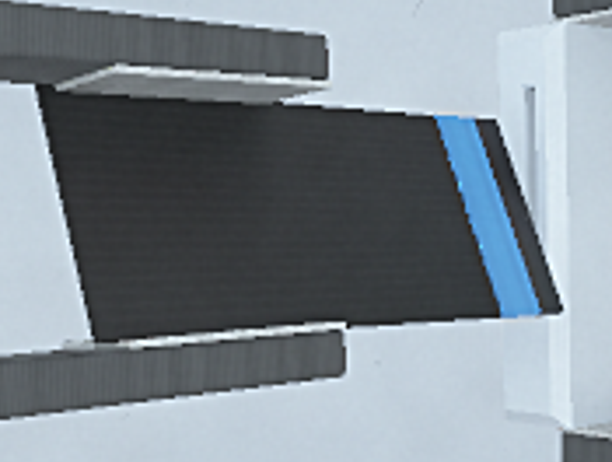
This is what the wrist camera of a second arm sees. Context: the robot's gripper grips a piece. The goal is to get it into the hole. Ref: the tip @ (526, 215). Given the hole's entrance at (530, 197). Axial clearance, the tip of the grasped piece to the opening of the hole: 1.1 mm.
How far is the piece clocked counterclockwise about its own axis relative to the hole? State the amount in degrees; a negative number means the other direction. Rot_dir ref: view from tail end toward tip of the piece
26
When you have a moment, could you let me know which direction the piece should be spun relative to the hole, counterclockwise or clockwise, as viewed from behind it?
Clockwise
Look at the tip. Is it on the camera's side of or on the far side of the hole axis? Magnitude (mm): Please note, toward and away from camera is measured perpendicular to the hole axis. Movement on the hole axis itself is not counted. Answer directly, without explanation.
1 mm to the camera's side
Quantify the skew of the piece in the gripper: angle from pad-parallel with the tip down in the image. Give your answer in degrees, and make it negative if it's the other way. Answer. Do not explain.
1
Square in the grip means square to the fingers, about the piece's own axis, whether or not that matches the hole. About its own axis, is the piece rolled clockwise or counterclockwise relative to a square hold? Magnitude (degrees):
23 deg counterclockwise
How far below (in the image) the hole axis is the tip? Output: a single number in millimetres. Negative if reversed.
2
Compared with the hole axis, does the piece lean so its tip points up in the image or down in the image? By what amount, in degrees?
1 deg down
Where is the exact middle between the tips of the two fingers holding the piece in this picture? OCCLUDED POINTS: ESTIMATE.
(301, 209)
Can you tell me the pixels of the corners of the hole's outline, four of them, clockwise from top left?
(523, 88), (533, 87), (536, 306), (527, 305)
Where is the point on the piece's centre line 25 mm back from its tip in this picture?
(362, 212)
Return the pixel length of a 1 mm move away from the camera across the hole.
5.7
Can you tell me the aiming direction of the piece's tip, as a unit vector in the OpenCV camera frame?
[0.68, 0.00, 0.74]
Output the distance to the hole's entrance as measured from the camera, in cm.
16.0 cm
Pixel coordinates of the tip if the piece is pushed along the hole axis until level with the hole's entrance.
(533, 215)
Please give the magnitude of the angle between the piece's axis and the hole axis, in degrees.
1
